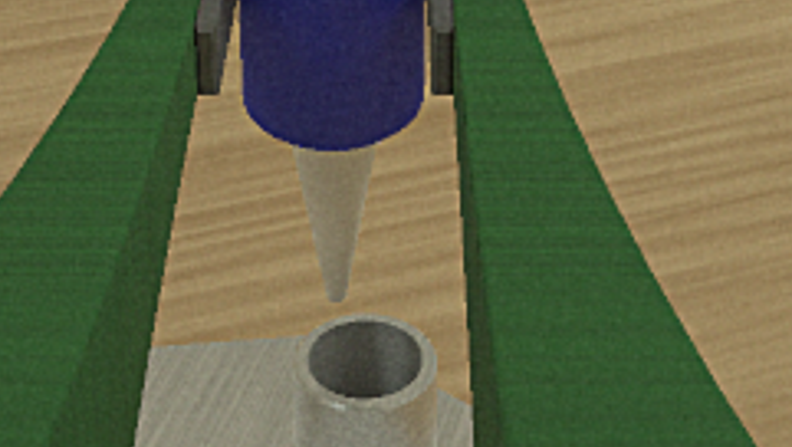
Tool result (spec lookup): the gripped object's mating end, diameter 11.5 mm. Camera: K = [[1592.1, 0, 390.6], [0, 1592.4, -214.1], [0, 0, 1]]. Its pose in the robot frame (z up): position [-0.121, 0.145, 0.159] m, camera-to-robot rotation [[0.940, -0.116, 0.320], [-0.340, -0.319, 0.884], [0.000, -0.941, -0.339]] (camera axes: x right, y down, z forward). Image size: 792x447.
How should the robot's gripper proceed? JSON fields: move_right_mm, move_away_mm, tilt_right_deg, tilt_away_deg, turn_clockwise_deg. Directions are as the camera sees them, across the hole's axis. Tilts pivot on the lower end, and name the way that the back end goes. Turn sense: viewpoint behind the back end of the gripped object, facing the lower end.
{"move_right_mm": 3.3, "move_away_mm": -8.0, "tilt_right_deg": 0, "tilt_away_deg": 7, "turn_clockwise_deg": 0}
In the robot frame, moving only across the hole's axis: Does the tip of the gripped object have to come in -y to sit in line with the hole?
Yes
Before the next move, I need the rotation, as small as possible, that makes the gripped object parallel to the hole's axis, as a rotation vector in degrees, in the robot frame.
[-7, 2, 0]
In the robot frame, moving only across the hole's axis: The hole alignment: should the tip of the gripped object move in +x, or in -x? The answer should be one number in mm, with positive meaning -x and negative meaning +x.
-0.6
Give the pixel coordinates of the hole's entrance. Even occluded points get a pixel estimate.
(365, 358)
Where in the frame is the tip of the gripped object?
(336, 295)
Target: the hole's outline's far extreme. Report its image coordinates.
(364, 320)
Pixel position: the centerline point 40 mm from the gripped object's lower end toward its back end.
(332, 17)
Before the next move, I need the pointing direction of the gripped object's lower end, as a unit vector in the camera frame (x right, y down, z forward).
[-0.01, 0.89, 0.46]
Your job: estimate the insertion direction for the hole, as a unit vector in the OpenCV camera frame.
[0.00, 0.94, 0.34]
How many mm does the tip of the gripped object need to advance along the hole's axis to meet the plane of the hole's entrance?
2.5 mm
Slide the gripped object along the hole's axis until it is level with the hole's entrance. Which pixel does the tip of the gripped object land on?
(336, 313)
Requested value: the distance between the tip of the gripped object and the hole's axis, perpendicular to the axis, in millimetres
8.7 mm
